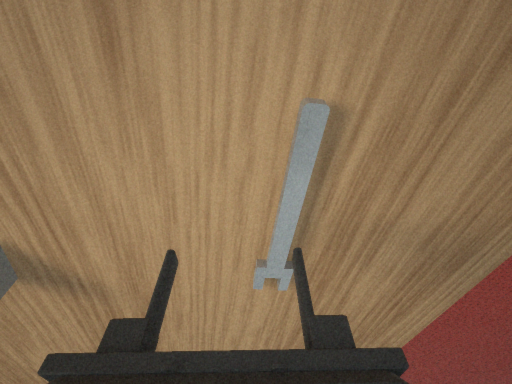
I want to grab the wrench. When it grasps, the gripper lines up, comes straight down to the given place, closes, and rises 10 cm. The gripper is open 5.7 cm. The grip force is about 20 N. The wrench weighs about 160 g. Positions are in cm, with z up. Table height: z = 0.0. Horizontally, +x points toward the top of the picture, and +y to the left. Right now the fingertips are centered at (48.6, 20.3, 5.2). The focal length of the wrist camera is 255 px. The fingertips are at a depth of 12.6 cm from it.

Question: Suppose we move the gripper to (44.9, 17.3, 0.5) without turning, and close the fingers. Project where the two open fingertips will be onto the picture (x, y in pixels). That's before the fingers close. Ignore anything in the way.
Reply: (242, 236) and (321, 234)

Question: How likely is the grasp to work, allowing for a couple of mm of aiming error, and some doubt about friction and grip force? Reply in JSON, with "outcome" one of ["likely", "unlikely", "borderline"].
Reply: {"outcome": "likely"}

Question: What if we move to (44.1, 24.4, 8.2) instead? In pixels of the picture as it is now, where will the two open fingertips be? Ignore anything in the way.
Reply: (98, 363) and (211, 361)
